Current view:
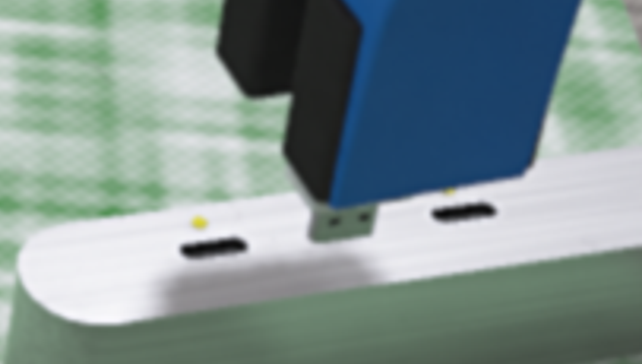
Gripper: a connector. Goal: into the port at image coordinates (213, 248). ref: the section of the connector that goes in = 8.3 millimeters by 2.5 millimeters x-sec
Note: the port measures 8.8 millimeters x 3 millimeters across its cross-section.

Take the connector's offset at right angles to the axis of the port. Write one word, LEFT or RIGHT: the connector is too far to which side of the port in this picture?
RIGHT
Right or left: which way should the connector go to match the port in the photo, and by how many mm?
Left, 13.4 mm
